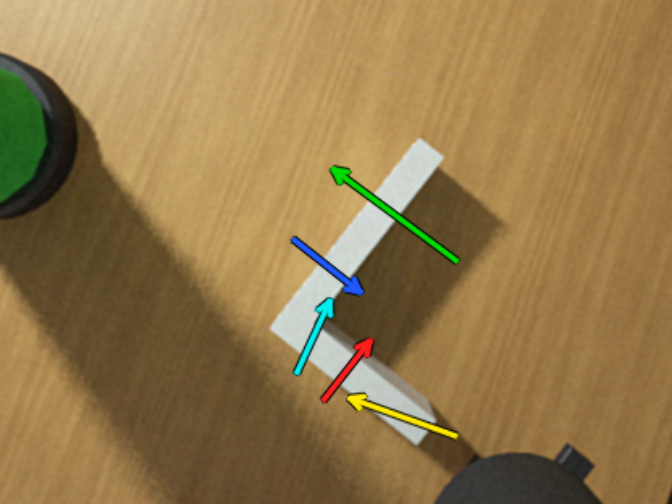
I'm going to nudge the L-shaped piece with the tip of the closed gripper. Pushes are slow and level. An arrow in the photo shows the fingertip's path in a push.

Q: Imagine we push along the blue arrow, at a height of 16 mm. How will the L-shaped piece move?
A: It slides along with almost no turn.
